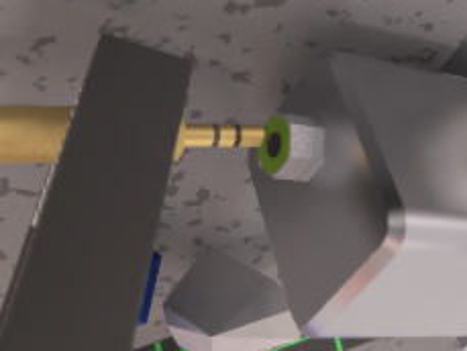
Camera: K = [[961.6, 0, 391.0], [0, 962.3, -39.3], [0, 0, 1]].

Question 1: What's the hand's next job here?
Tilt the held object's rear end 7° toward the top of the picture and 7° toward the viewer, pivoting on its tip. Shift the held object 1.1 mm toward the bottom of the picture and 1.1 mm toward the viewer. Then push it straight in.
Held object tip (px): (262, 135)
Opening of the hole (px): (274, 144)
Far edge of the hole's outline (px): (267, 143)
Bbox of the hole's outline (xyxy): [266, 131, 281, 158]
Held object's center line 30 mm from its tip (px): (65, 134)
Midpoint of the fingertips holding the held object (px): (124, 100)
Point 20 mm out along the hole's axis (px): (157, 129)
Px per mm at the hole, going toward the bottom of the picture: 6.6
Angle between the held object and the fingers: 70°
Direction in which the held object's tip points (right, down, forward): [0.84, 0.10, 0.53]
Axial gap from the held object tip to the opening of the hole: 1.7 mm
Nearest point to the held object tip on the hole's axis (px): (264, 143)
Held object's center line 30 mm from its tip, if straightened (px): (76, 110)
